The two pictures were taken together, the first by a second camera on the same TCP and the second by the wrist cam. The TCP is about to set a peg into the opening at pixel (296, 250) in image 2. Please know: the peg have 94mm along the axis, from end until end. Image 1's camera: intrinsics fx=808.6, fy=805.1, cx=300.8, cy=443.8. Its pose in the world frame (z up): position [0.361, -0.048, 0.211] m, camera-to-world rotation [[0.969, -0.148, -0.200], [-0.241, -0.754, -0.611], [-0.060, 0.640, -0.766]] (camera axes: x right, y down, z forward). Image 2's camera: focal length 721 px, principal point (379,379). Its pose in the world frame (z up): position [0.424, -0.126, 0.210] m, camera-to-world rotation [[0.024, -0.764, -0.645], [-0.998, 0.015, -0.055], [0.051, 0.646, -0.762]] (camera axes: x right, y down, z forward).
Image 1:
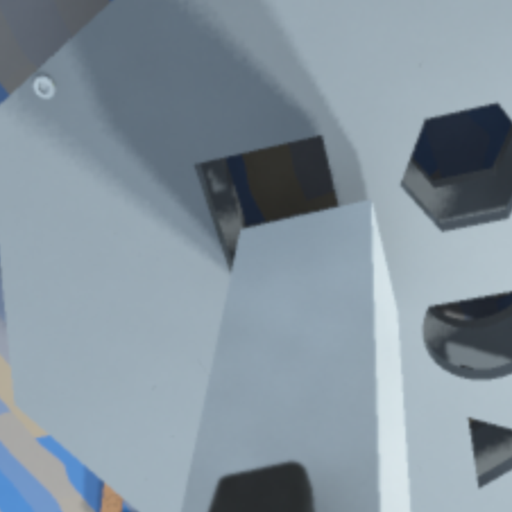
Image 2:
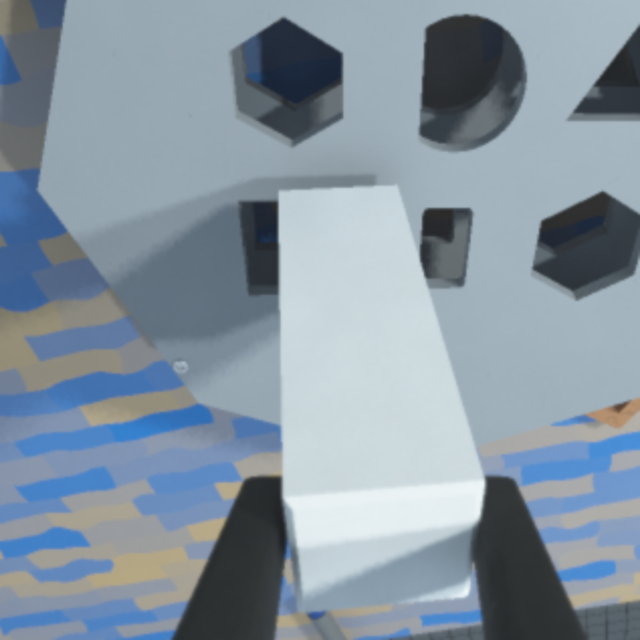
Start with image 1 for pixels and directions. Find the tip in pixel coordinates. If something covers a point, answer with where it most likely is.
(321,269)
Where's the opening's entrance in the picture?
(274,212)
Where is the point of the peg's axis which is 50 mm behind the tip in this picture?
(312,423)
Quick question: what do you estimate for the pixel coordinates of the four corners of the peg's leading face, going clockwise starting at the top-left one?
(248,230), (366,203), (390,305), (282,327)
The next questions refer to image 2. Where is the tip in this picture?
(339,238)
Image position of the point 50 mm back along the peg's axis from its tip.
(358,367)
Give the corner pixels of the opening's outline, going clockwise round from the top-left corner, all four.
(237,201), (350,201), (350,294), (248,295)
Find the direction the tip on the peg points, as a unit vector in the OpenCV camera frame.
[-0.11, -0.65, 0.75]
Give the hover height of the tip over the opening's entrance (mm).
8.7 mm
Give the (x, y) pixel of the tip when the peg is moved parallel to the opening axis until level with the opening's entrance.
(339,221)
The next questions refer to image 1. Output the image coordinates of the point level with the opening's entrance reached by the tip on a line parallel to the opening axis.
(323,250)
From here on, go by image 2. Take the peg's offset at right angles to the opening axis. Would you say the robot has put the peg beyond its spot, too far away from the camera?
No
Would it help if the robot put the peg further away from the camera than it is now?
Yes
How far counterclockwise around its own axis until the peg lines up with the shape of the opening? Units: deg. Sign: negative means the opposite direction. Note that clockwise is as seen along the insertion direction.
-1
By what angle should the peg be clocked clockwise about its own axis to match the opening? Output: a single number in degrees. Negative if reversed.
1
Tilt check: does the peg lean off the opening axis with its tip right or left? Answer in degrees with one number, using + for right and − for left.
-4
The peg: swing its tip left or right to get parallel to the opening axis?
Right
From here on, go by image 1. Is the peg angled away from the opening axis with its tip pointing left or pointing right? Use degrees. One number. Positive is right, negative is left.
-1
